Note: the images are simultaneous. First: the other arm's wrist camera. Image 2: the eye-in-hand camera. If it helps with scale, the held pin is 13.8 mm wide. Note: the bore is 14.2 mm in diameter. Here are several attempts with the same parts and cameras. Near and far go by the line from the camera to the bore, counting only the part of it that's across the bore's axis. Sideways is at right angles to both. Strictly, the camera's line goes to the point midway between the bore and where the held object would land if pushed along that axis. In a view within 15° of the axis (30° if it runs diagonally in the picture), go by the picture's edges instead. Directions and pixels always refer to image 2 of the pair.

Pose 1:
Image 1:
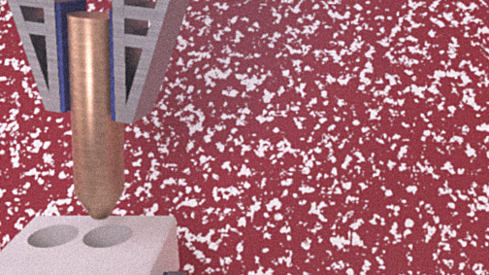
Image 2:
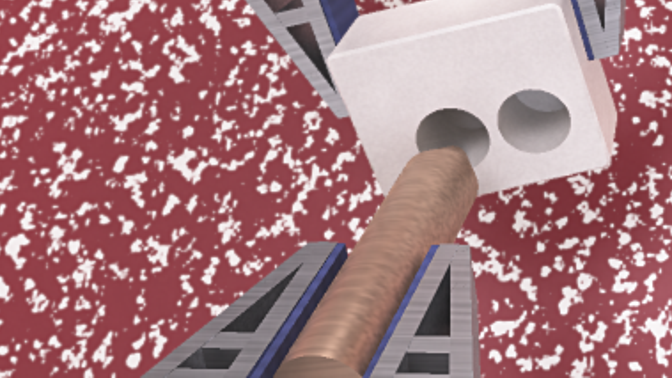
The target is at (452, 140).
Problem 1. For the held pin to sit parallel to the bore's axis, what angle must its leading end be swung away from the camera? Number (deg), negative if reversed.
3
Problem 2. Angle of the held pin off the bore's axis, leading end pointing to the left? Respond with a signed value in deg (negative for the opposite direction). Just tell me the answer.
-4
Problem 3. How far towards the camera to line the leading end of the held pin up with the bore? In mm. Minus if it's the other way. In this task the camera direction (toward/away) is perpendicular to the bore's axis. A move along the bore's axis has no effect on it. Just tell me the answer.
-0.9
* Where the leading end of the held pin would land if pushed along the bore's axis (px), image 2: (461, 139)

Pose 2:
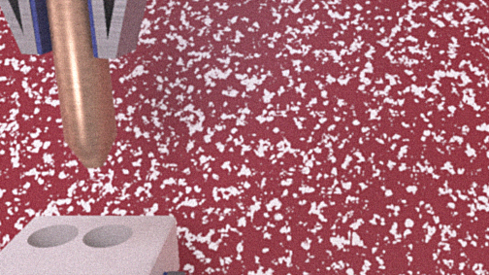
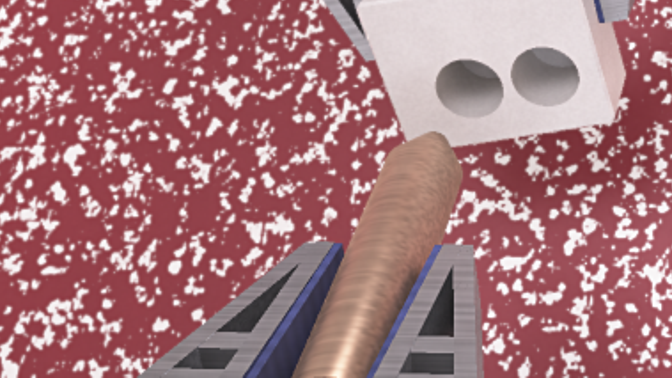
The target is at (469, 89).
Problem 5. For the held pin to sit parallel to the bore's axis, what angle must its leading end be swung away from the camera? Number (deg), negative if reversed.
2
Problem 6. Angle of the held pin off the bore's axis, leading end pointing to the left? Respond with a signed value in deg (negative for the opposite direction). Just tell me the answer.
5
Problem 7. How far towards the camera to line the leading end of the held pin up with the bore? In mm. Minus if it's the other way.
-2.3
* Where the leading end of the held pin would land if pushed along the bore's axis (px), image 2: (467, 78)

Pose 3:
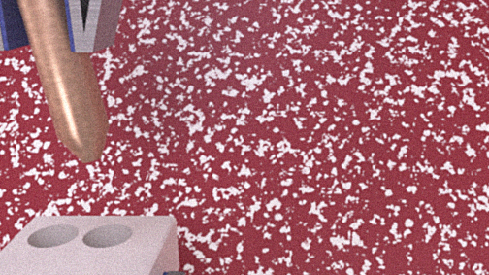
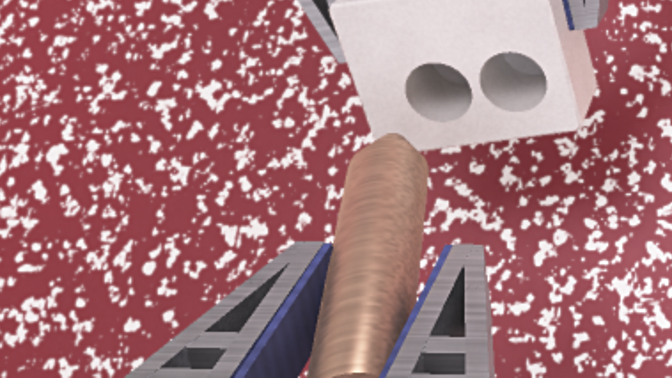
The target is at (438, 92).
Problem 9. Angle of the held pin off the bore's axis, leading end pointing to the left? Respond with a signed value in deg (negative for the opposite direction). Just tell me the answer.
16
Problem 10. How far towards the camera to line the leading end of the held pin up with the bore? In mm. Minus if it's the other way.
-2.9
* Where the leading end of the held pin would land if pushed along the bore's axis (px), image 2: (436, 77)

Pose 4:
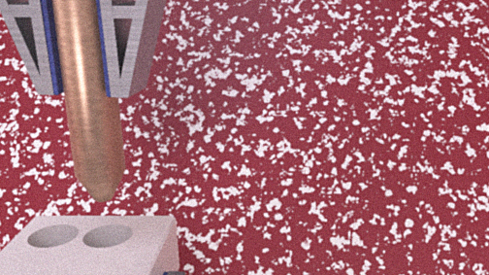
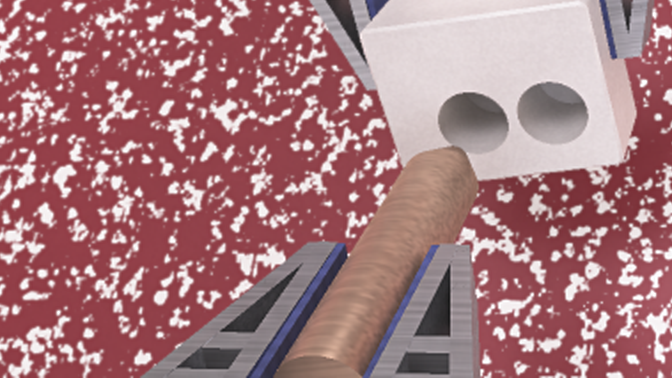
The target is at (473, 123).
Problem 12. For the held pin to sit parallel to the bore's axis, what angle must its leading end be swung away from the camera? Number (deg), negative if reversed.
0
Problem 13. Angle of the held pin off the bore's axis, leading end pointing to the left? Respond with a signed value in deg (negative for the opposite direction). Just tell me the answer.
0
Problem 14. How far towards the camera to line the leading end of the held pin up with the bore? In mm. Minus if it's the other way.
0.0
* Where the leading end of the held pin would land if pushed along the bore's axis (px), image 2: (473, 123)

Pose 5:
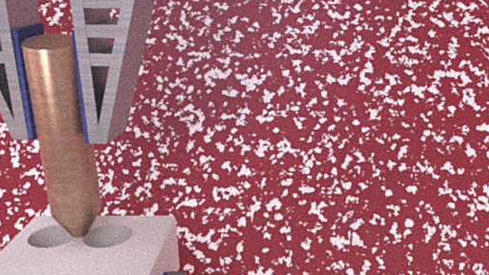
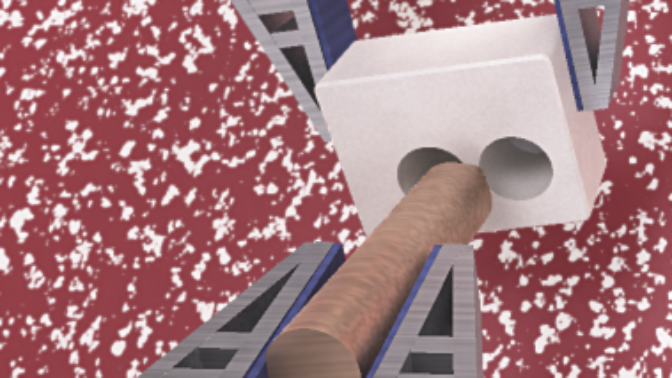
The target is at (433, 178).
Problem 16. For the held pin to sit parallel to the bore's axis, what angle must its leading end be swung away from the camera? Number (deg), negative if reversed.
-5
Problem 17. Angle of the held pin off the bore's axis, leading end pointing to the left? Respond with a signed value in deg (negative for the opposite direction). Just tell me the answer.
-7
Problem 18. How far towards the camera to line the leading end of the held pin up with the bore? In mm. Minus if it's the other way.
-5.2
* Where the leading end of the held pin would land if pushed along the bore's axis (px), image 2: (474, 173)

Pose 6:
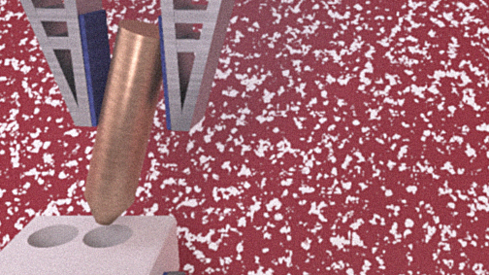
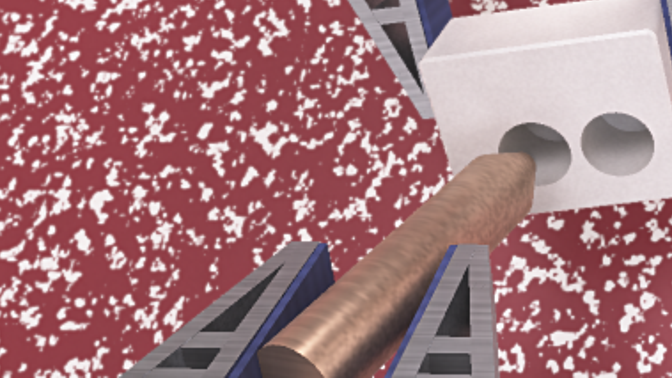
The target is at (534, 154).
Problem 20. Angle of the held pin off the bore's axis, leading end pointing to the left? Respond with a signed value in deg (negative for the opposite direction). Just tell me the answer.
-16
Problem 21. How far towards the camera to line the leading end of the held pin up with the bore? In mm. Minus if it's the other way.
-1.5
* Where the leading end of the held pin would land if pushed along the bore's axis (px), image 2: (532, 146)
